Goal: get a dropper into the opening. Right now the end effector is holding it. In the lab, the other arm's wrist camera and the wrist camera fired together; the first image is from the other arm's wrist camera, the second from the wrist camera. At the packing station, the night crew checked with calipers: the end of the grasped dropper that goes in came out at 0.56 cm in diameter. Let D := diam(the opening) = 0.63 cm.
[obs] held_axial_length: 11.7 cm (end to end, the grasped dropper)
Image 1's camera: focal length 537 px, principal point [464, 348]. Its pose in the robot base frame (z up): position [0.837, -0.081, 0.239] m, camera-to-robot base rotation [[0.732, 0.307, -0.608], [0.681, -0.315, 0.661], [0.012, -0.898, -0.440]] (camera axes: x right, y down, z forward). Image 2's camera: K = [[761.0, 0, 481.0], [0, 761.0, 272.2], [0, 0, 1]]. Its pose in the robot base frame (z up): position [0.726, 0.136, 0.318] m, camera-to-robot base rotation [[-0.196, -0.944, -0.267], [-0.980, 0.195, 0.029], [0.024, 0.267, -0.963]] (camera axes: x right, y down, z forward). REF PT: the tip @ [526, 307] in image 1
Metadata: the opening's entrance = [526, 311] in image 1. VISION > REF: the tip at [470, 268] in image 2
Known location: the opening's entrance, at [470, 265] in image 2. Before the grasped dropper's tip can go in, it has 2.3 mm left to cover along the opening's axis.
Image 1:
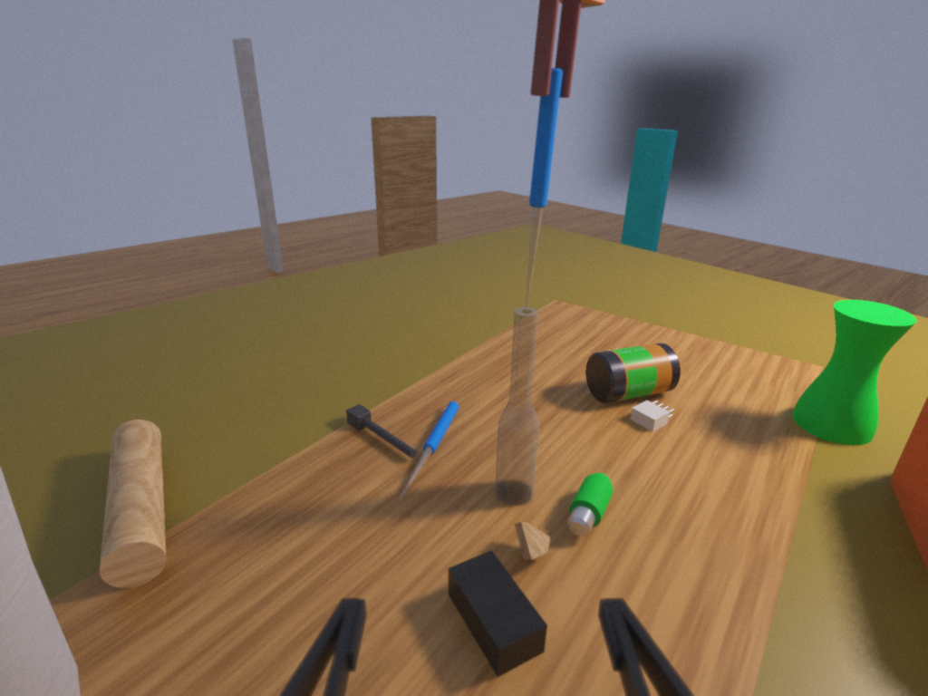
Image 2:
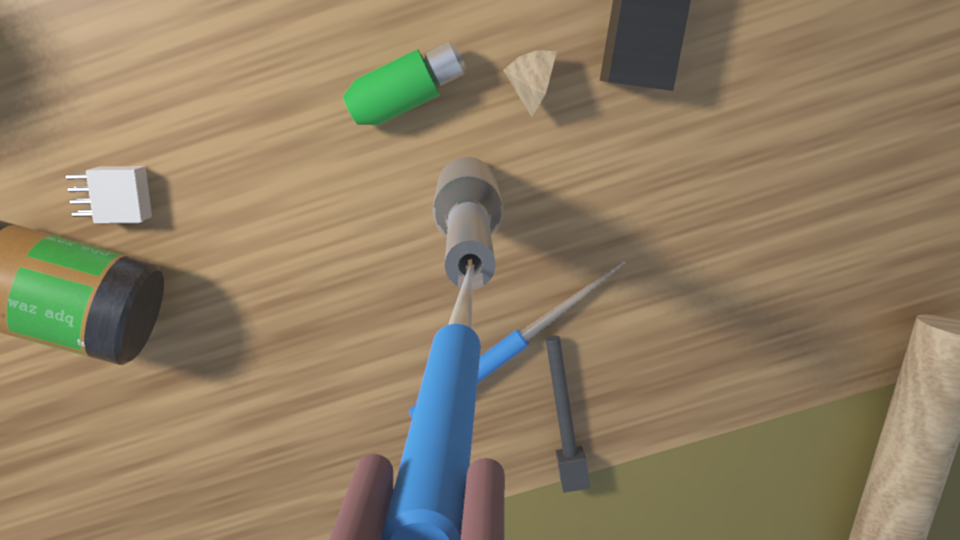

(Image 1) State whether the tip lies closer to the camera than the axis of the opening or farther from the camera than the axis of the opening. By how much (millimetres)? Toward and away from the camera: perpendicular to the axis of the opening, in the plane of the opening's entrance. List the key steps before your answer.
Image 1: tip at [526, 307], opening at [526, 311]
Image 2: tip at [470, 268], opening at [470, 265]
Let g be the gap along the axis, d the offset away from image 1's camera, and s the offset to the right in image 1
s ≈ -0.2 mm
In image 1 it looks 2.1 mm out along the axis: 0.93 g + 0.37 d = 2.1
In image 2 it looks 0.1 mm across the axis (right is positive): -0.71 d - 0.71 s = 0.1
Solving: g = 2.2 mm, d = 0.1 mm
Final answer: farther, 0.1 mm
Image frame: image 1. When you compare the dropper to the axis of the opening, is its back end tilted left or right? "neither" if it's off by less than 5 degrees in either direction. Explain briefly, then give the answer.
Tip at [526, 307]
50 mm back along its center line: [536, 215]
If it were straight, that would be at [532, 215]
The difference has a component of 4.1 px right
At about 1.98 px/mm, that's 4.1 / 1.98 = 2.1 mm
Its back end leans asin(2.1 / 50) = 2° that way, so its tip points left
Final answer: neither
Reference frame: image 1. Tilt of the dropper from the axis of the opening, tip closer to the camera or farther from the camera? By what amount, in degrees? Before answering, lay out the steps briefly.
If it were straight, the dropper would be seen about 68° from end-on
It's seen about 71° from end-on
Its back end leans 71 - 68 = 3° farther from the camera, so its tip points closer to the camera
Final answer: closer, 3 degrees
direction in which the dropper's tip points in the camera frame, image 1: [-0.06, 0.91, 0.41]
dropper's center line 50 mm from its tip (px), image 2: [458, 336]
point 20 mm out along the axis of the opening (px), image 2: [471, 287]
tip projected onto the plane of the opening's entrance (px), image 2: [470, 265]
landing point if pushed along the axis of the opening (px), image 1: [526, 311]
